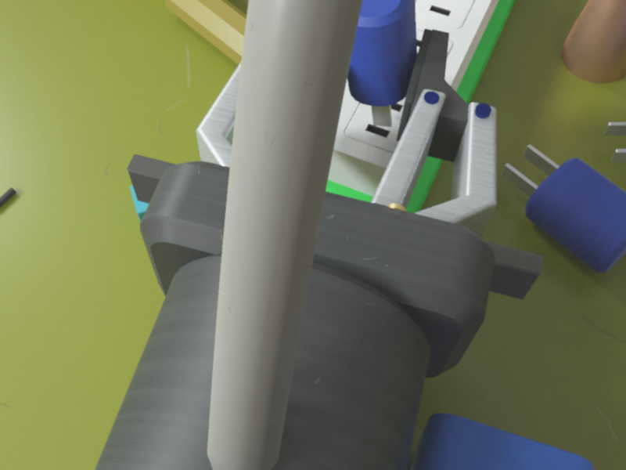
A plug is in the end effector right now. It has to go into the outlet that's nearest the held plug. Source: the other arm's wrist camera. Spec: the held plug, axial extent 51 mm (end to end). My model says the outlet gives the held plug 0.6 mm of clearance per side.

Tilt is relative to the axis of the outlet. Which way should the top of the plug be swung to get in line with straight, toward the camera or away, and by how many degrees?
Toward the camera, 3°
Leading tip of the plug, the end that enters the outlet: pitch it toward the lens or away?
Away
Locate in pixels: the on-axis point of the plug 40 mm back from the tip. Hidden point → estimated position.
(378, 19)
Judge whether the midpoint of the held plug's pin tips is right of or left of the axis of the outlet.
Right
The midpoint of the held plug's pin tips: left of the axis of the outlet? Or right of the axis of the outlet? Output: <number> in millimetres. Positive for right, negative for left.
0.6
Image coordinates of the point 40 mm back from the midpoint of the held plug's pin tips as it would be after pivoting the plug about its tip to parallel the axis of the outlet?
(397, 25)
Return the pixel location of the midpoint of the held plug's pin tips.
(386, 111)
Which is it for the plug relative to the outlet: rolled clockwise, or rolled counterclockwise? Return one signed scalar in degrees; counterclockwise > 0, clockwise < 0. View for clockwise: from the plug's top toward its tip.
9
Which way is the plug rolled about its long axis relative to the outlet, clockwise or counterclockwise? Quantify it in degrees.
Counterclockwise, 9°
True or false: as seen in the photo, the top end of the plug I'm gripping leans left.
True
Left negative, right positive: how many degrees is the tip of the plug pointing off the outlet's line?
9°
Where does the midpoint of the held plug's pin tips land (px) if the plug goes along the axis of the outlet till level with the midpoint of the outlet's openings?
(385, 122)
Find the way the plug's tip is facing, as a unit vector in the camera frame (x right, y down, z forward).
[0.15, 0.56, 0.81]
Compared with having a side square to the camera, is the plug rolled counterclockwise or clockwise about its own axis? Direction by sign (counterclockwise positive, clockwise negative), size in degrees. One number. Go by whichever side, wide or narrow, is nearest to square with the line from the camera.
-16
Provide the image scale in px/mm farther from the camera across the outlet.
2.2
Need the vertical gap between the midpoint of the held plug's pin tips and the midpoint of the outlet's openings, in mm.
5.5 mm
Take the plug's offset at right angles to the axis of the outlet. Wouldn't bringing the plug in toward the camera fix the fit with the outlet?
No
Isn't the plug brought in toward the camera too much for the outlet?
Yes
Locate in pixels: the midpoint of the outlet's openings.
(384, 117)
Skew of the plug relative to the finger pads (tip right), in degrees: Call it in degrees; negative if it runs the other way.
11
